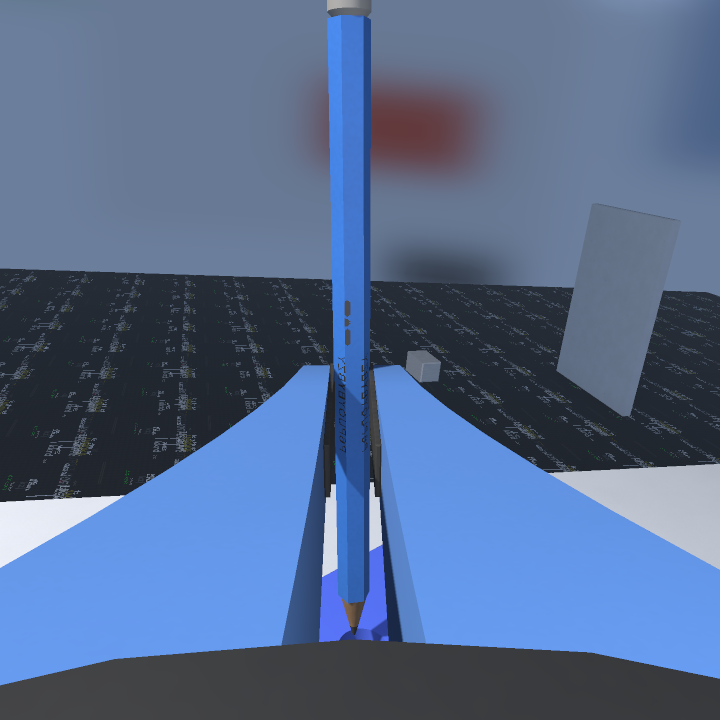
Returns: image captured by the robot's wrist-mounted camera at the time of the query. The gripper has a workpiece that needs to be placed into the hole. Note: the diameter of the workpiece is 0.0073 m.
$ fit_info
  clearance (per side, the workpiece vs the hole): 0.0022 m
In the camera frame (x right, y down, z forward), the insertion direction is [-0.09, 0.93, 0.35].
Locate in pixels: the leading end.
[354, 633]

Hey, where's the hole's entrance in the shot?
[363, 647]

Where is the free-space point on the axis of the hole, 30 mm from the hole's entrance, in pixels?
[375, 539]

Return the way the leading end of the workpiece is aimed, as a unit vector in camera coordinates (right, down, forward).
[0.00, 0.94, 0.34]

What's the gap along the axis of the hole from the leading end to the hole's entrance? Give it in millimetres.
2.3 mm

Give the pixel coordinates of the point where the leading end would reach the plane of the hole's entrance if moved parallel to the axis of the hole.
[353, 641]

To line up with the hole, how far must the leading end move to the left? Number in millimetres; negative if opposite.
-2.4

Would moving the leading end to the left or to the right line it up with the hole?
right

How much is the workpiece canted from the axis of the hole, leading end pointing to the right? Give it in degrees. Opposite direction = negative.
5

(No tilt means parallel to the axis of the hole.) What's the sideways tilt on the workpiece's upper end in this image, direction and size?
Left, 5°

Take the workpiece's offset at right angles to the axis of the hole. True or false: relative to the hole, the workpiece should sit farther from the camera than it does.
False

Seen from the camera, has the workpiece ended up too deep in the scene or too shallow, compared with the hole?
Too deep

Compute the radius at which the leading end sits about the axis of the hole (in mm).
2.8 mm
